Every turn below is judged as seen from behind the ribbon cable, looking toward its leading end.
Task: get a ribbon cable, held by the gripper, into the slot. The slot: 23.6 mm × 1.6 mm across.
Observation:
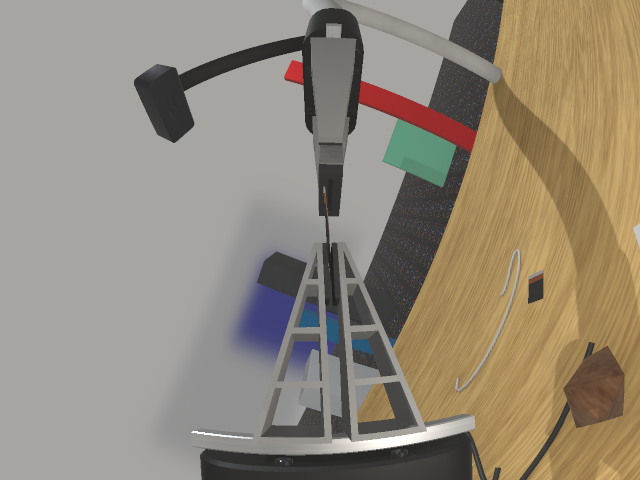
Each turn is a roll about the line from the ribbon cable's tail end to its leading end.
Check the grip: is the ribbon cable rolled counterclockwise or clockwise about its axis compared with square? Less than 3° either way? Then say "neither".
counterclockwise

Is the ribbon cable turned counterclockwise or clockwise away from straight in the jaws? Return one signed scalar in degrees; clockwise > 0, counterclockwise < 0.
-7
